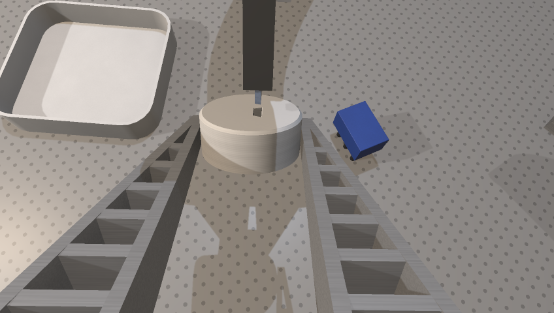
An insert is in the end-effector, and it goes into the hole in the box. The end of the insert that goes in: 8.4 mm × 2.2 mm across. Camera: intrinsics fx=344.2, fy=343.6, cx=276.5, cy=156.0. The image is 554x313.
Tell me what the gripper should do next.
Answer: It's lined up and straight, so push it straight in.
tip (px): [258, 100]
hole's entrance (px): [257, 111]
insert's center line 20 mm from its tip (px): [259, 43]
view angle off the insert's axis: 70°
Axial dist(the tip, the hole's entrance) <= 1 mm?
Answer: no
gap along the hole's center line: 4.3 mm
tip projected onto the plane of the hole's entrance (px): [257, 111]
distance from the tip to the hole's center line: 0.1 mm
